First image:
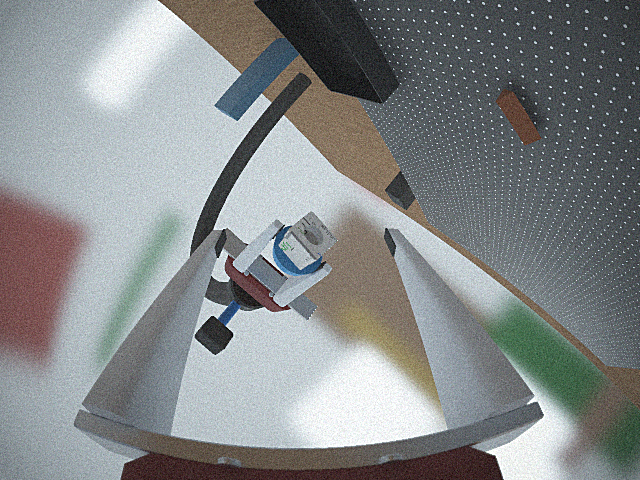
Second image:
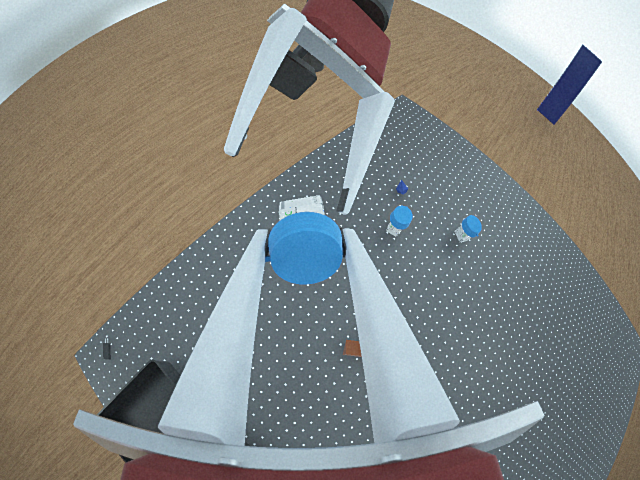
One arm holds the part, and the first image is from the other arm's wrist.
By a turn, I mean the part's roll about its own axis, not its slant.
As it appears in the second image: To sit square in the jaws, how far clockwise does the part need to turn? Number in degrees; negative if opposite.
9
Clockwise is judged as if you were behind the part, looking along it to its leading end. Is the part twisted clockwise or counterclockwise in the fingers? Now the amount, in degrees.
Counterclockwise, 9°
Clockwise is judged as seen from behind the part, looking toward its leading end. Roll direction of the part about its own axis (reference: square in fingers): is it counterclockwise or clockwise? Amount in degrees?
Counterclockwise, 9°
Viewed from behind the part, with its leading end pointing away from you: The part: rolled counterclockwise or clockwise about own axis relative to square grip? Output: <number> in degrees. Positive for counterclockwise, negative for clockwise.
9
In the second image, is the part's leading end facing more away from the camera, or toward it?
Away
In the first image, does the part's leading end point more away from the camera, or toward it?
Toward
